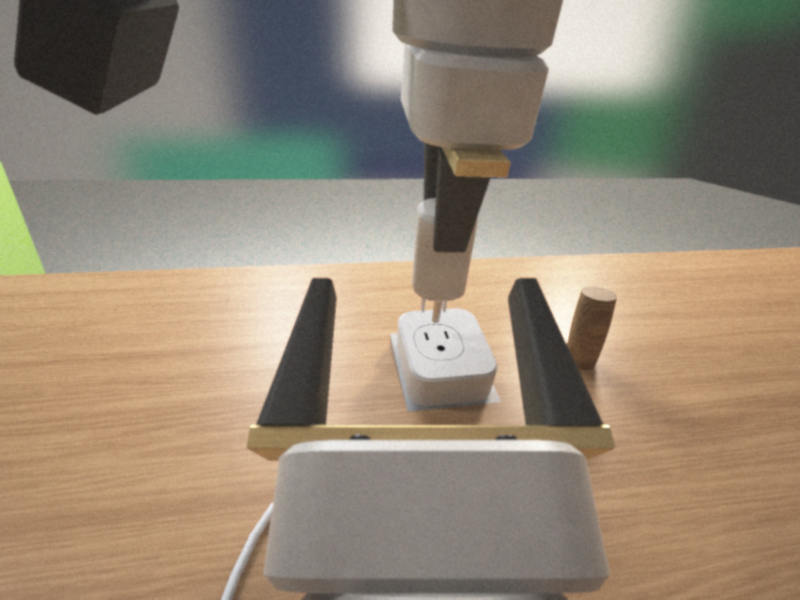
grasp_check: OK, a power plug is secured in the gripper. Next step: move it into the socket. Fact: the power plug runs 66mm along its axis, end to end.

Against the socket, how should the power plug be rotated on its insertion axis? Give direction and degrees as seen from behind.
Anticlockwise 5°

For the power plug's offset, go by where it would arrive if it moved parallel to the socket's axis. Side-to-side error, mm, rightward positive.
-5.0 mm

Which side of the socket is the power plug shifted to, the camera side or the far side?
The far side, 1.9 mm.
